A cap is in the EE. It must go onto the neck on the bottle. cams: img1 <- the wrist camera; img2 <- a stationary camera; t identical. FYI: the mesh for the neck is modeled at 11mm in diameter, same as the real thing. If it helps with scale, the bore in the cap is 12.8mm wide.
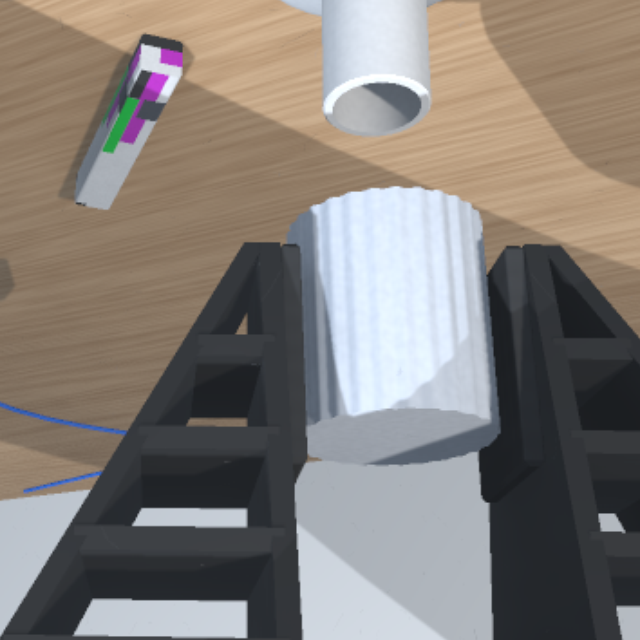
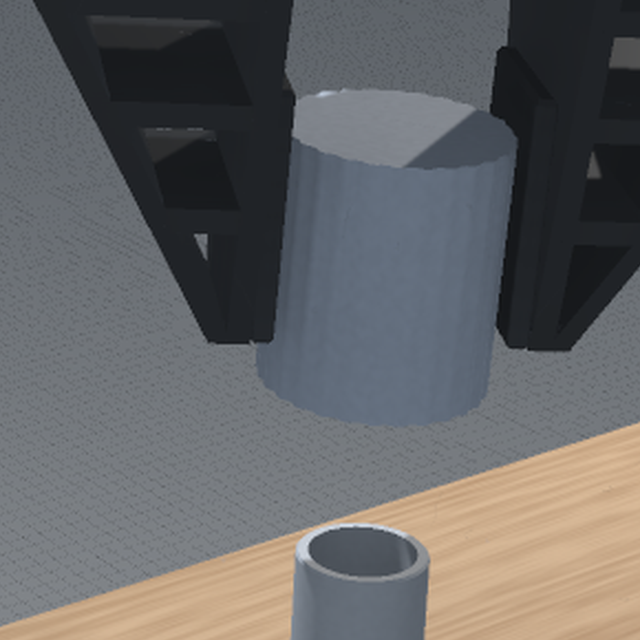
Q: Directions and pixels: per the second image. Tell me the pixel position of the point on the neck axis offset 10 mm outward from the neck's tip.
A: [369, 438]

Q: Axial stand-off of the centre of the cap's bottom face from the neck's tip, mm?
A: 15.1 mm

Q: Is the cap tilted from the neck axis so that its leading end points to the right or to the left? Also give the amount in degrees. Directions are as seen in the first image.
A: Left, 2°

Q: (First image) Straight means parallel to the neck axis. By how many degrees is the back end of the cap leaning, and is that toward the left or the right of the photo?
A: 2°, toward the right.

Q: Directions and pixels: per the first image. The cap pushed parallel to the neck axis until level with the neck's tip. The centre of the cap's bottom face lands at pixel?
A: [378, 102]

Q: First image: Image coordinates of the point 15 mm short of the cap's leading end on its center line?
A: [391, 376]

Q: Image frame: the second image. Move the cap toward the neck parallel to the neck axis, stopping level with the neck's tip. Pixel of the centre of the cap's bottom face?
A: [361, 545]

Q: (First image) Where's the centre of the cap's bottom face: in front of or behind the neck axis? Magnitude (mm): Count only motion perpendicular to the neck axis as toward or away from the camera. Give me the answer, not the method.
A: In front, 1.0 mm

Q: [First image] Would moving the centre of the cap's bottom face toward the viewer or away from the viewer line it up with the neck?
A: Away

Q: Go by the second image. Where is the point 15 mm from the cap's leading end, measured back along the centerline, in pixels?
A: [390, 201]

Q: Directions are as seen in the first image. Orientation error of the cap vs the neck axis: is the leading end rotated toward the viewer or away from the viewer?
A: Toward

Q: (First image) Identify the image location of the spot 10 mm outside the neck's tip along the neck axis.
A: [379, 192]

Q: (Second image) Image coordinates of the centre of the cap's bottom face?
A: [371, 375]

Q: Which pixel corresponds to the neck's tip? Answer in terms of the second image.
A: [362, 551]

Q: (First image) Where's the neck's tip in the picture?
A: [376, 108]

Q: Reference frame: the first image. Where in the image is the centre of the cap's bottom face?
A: [382, 232]
